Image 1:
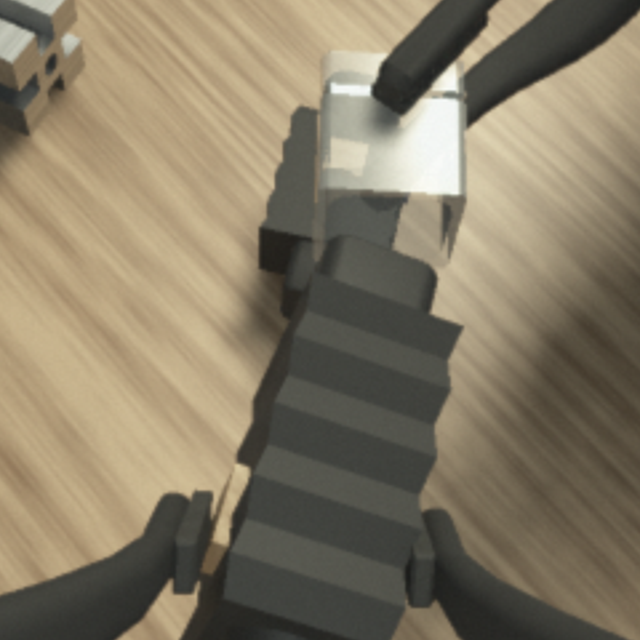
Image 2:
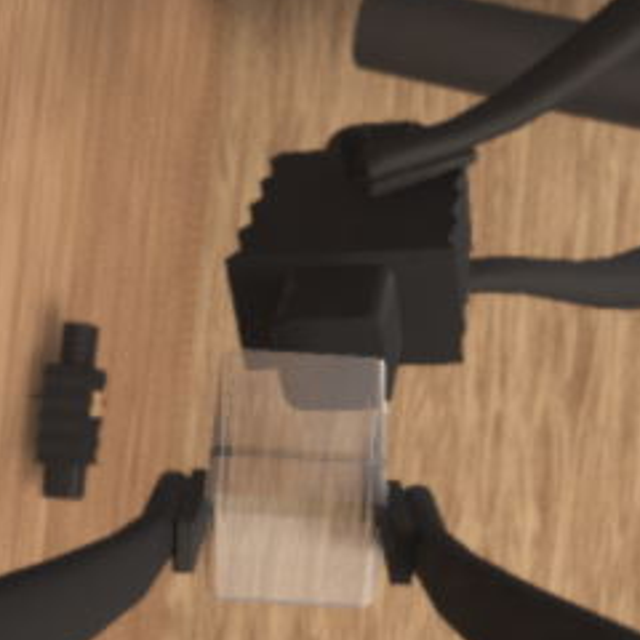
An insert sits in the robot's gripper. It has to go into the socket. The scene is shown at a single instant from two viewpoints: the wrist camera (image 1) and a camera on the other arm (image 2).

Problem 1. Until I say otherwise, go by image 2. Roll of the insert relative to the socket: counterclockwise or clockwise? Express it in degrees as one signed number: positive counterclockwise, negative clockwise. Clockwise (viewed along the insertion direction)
-12
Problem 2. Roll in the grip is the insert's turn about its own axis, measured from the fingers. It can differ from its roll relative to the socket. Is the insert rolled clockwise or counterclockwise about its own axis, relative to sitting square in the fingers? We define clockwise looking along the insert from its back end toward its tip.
Clockwise
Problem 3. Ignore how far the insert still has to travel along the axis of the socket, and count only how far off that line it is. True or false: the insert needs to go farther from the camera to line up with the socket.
False
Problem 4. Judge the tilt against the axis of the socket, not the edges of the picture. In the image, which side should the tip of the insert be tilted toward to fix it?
Right
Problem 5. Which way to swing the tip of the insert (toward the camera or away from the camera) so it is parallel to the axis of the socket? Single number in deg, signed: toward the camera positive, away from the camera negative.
-12
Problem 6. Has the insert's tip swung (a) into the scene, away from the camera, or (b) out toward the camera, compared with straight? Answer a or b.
b
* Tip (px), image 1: (372,278)
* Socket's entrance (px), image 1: (386,230)
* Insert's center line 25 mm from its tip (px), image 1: (331,433)
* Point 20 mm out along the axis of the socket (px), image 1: (385,356)
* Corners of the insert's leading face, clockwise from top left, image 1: (335,228), (441,267), (405,324), (307,289)
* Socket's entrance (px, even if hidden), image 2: (299,408)
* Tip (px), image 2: (331,366)
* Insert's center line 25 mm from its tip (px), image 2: (353,277)
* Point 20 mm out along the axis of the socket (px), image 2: (305,303)
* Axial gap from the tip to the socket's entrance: 10.3 mm
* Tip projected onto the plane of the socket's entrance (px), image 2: (330,422)
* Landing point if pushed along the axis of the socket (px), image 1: (373,214)
